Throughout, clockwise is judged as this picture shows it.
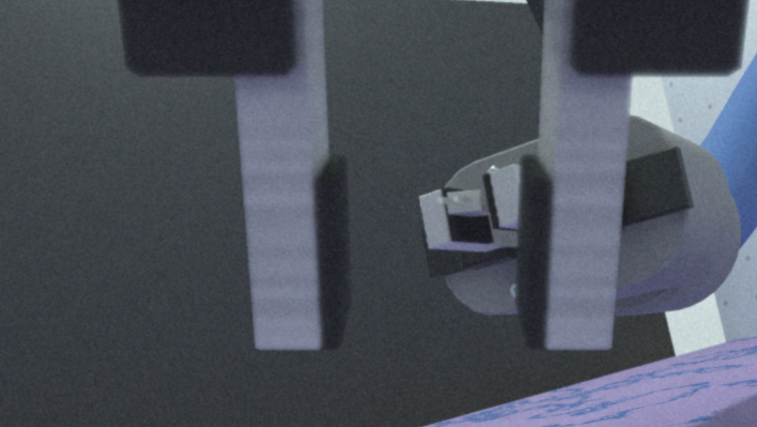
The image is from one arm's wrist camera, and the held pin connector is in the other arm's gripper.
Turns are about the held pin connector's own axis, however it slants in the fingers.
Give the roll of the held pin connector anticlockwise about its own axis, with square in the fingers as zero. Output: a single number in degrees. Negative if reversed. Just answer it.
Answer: -11
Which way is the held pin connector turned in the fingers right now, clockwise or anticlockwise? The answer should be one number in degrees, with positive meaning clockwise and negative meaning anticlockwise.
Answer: 11
